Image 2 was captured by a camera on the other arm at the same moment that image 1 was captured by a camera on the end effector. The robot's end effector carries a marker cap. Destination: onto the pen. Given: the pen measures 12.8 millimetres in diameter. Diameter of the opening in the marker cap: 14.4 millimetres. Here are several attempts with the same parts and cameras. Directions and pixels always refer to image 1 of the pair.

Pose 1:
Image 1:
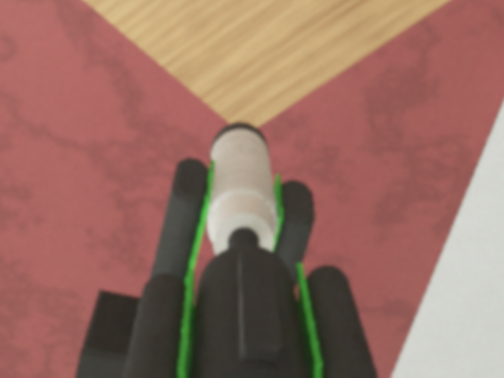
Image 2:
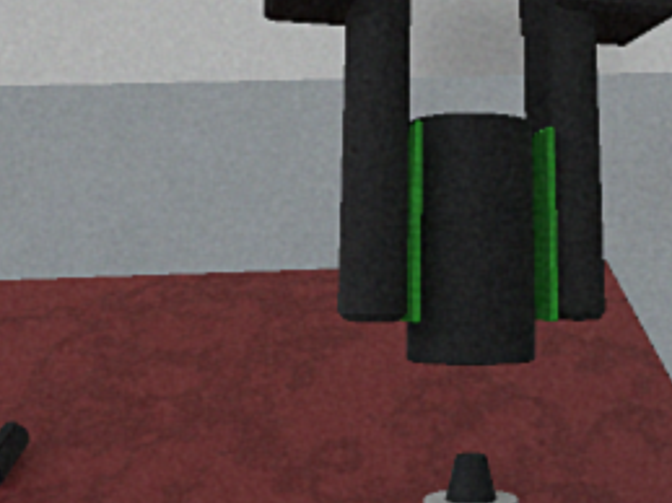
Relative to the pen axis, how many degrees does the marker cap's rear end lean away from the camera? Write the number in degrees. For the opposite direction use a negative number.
0

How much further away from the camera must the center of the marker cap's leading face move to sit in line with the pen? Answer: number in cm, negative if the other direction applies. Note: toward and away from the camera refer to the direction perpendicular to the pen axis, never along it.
0.00

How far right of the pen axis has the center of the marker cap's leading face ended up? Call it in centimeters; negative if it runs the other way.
0.00

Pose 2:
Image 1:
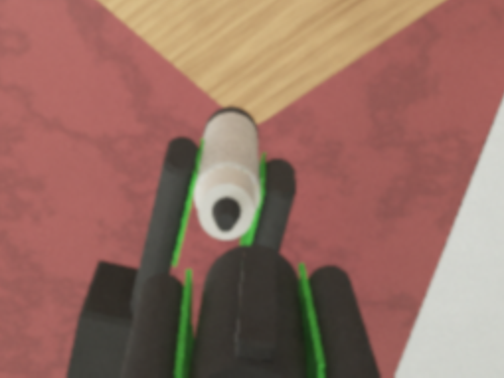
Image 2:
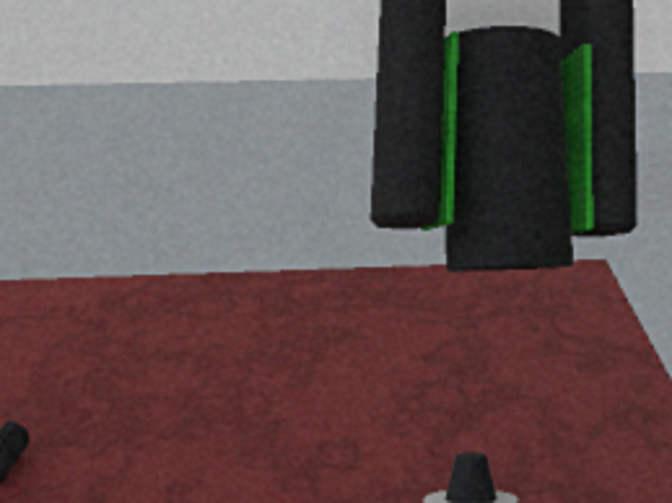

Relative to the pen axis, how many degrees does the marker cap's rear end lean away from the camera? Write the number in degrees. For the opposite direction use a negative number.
0

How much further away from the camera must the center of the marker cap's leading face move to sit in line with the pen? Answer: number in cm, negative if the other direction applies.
-0.08

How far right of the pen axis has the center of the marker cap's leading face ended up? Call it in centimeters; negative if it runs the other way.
0.51

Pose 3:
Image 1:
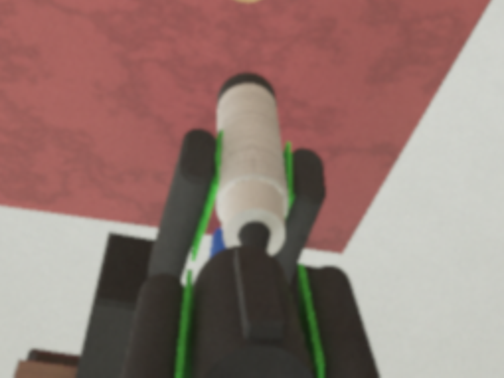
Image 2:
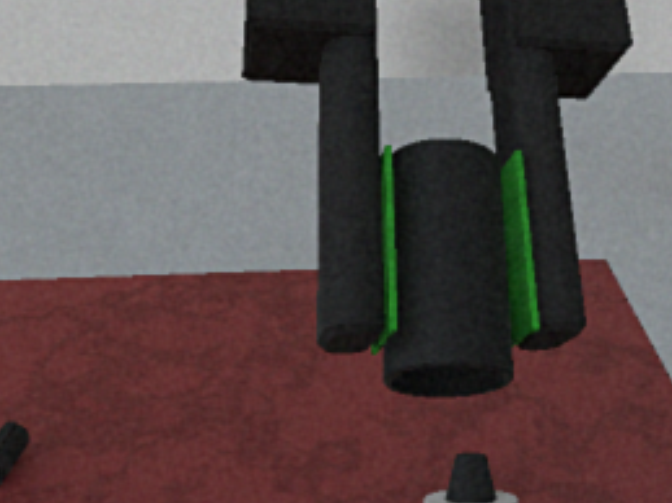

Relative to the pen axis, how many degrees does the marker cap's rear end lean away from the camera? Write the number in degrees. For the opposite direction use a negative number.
-19

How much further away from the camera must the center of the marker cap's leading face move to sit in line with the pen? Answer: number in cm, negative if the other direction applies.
0.01

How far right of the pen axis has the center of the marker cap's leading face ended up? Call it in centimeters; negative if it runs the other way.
-0.29
